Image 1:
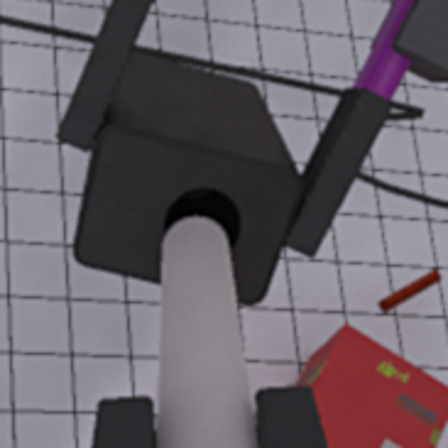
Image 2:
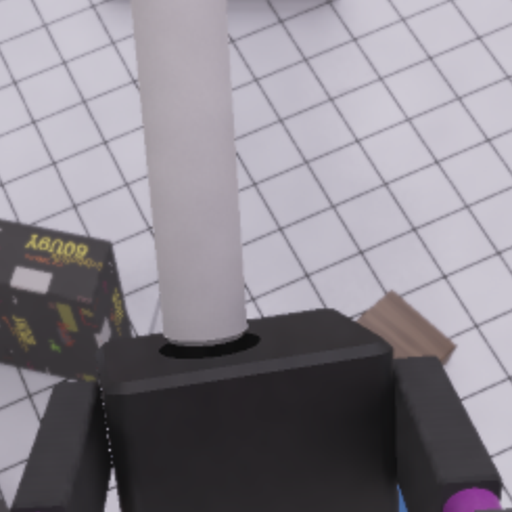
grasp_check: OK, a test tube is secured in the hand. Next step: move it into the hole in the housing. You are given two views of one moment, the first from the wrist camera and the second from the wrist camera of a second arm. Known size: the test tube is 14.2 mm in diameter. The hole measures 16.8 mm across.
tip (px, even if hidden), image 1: (195, 248)
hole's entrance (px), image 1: (202, 226)
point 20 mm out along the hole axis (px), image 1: (207, 257)
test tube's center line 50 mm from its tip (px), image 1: (200, 336)
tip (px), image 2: (205, 336)
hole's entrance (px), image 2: (209, 344)
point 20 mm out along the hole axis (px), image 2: (195, 219)
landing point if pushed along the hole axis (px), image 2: (205, 338)
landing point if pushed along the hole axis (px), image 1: (195, 247)
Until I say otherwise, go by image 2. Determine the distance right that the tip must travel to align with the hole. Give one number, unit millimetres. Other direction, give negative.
0
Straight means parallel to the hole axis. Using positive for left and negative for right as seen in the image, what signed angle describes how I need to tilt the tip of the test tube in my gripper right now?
-2°
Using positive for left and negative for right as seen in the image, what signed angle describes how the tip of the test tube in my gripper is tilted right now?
2°
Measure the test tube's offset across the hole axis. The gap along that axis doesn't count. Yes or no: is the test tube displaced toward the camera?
No
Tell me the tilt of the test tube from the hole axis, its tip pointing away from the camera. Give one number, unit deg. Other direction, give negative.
0
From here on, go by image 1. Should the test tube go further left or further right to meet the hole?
right
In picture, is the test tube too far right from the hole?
No
